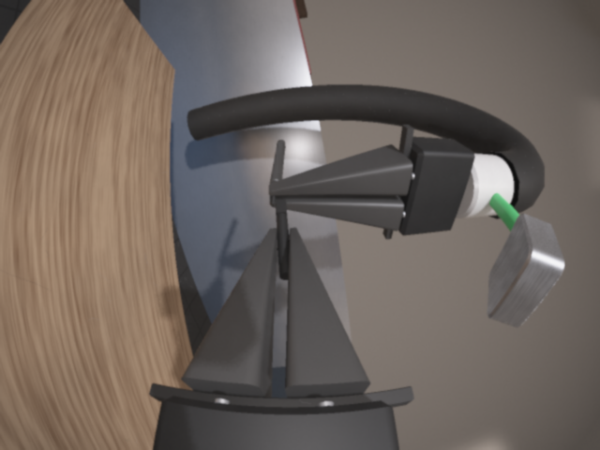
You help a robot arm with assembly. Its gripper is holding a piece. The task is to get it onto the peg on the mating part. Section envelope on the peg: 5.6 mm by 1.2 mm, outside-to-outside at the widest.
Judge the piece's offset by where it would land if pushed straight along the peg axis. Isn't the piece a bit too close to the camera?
Yes

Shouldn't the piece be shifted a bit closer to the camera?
No

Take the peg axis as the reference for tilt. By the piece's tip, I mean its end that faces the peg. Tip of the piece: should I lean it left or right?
Right.

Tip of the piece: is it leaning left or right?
Left.

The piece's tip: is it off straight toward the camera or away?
Toward, by 14°.

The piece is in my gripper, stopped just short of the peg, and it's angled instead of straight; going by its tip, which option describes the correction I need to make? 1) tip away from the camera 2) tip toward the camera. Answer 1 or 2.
1

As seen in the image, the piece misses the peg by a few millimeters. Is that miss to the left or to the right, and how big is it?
To the right, 5.3 mm

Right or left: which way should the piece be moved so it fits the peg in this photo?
left
